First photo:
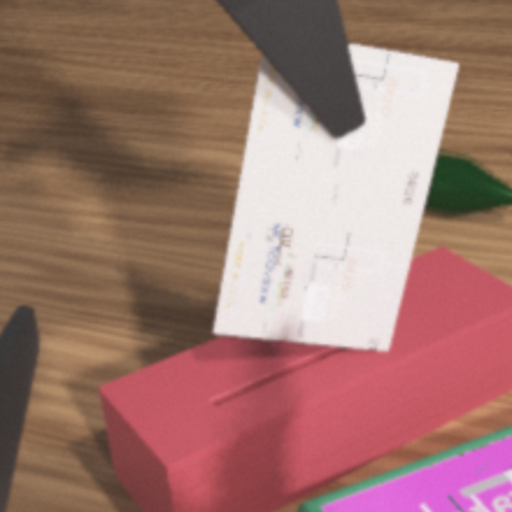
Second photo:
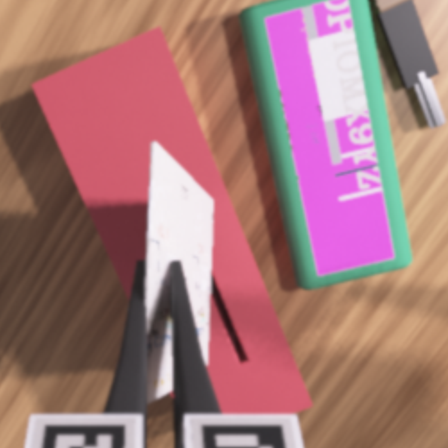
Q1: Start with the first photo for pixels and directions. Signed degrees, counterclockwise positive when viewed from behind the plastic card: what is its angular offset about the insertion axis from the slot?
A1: -23
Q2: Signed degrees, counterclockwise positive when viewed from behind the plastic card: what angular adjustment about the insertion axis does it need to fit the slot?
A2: +23
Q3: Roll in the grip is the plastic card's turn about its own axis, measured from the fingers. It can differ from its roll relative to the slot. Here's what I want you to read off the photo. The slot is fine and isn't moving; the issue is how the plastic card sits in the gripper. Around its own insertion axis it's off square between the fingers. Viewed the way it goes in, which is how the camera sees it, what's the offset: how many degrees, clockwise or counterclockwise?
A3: 2 degrees clockwise
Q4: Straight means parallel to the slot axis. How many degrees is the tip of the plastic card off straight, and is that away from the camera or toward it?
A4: 14°, toward the camera
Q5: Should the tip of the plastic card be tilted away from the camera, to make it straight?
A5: Yes
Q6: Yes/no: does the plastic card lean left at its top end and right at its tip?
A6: no
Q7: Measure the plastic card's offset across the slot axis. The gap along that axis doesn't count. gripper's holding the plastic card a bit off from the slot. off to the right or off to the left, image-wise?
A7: to the right
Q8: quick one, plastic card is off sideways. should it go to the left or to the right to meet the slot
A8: to the left
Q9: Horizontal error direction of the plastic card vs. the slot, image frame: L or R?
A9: R
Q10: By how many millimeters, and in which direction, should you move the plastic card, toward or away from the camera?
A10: 2 mm toward the camera
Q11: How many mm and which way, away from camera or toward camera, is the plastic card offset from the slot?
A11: 2 mm away from the camera.
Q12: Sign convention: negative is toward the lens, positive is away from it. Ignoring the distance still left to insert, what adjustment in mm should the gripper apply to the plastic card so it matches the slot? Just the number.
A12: -2
